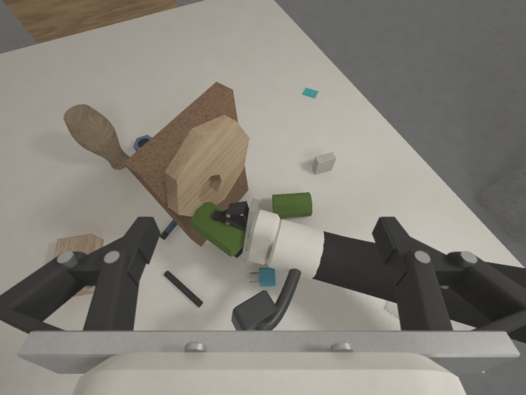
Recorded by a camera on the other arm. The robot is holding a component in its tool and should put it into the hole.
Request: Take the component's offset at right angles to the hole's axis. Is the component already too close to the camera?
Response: No

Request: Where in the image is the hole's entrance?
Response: (210, 189)

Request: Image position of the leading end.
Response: (201, 214)

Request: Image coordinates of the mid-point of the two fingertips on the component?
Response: (213, 225)

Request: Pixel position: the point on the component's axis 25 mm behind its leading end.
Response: (216, 225)

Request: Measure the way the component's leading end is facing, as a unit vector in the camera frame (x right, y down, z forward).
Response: [-0.82, -0.50, 0.28]

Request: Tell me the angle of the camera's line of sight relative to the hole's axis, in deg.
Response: 63

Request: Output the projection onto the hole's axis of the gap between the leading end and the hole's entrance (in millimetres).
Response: 1.1

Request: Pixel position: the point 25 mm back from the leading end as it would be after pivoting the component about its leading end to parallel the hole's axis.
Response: (216, 225)

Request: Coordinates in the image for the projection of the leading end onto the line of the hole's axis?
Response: (211, 189)

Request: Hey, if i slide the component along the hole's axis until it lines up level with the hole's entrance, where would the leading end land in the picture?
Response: (201, 214)
